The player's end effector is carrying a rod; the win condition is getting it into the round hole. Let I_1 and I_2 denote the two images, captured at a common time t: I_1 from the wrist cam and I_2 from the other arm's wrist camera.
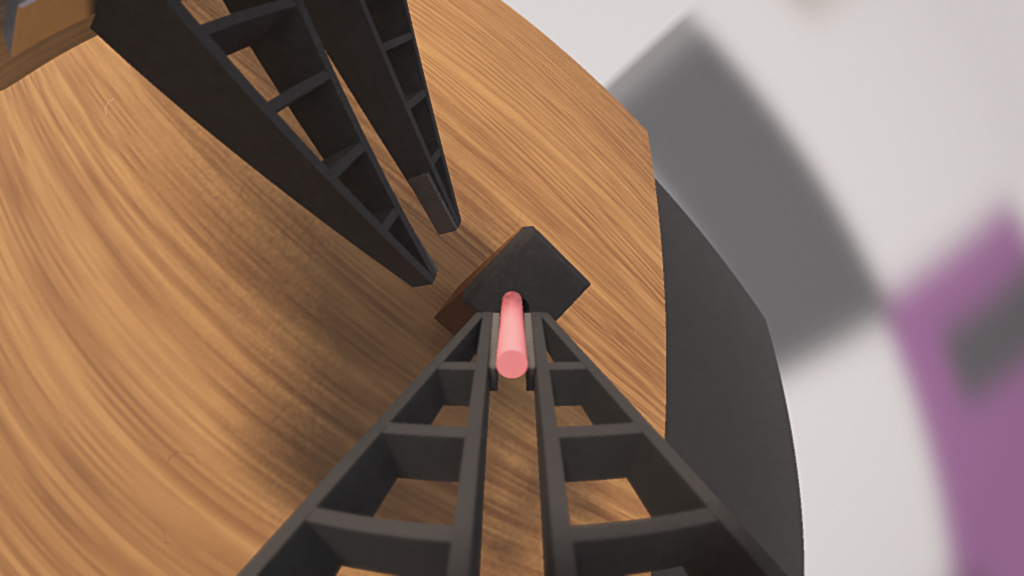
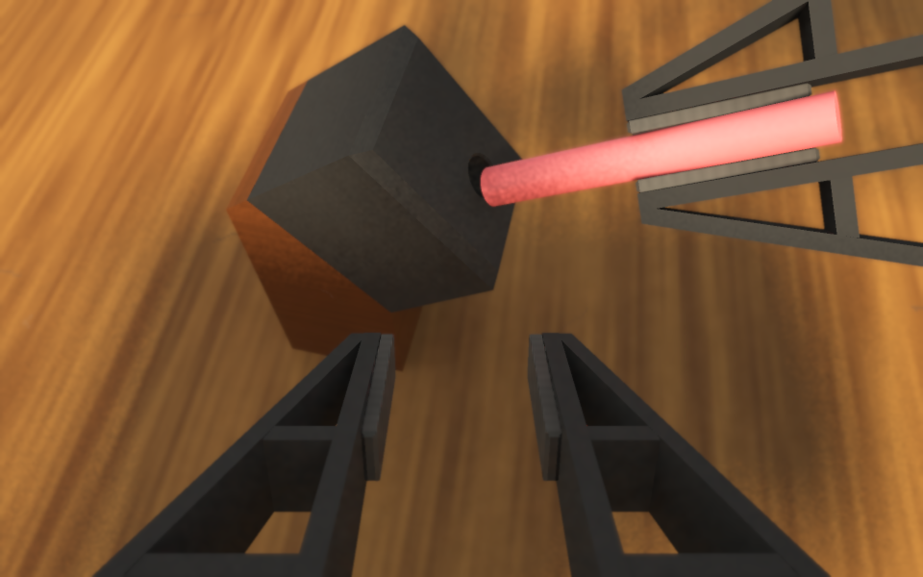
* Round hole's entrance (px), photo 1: (518, 309)
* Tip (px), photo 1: (512, 300)
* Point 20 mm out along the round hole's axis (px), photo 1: (526, 324)
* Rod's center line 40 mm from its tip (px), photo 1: (512, 350)
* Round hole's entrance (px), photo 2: (483, 176)
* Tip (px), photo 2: (491, 186)
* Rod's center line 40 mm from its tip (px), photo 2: (772, 129)
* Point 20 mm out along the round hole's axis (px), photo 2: (594, 137)
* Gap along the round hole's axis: 3 mm
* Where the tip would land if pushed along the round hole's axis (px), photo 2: (475, 192)
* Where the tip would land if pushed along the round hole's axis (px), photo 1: (511, 298)
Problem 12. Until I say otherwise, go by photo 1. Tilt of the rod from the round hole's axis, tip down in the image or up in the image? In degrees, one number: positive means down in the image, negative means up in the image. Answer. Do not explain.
-4
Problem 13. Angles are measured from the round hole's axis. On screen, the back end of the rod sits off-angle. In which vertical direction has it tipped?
Down
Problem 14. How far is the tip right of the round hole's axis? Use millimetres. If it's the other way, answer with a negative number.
-2
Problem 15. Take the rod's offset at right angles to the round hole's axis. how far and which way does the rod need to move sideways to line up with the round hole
2 mm right
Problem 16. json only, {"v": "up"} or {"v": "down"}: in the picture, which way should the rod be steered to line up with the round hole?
{"v": "down"}
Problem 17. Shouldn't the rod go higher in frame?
No
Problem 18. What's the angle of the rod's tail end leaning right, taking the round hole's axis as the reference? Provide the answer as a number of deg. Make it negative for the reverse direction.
-6
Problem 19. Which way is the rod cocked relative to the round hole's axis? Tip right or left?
Right
